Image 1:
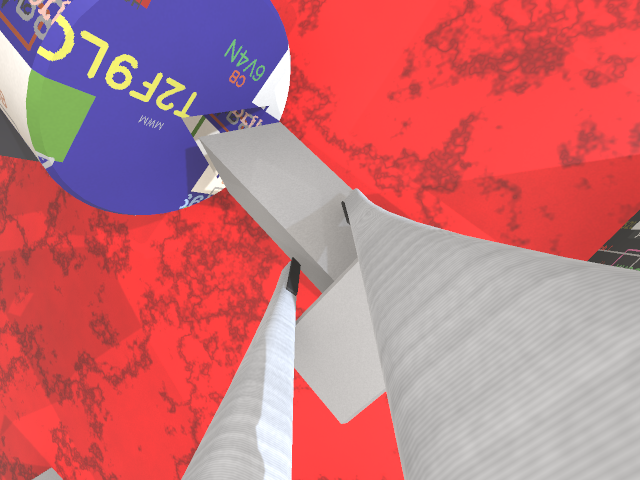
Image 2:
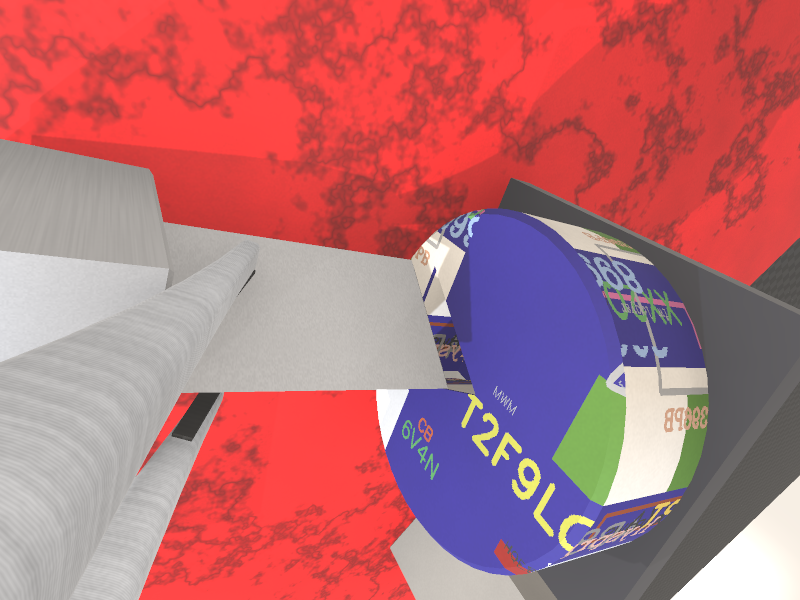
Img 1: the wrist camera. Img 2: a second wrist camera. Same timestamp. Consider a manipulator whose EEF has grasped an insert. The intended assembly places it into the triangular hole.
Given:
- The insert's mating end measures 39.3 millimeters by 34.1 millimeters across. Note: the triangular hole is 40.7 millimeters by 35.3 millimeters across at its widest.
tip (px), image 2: (409, 339)
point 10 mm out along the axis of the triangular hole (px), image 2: (402, 344)
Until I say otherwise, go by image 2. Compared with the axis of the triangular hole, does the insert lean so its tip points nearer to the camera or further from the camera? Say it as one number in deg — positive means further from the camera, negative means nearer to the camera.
0
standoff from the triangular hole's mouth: 7.4 mm
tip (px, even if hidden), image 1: (236, 150)
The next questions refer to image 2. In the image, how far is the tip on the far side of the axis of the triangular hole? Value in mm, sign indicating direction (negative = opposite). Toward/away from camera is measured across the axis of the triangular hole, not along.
0.1
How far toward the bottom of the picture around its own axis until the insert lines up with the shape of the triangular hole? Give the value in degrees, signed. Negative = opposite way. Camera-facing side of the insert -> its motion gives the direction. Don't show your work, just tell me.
0
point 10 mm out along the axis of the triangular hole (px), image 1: (240, 152)
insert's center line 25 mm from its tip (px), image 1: (275, 191)
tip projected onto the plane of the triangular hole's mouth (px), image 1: (225, 139)
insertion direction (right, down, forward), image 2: [0.84, 0.09, 0.54]
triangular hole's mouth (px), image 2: (430, 345)
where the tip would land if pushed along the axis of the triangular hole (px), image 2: (430, 340)
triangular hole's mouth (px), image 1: (225, 136)
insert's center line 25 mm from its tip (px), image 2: (330, 335)
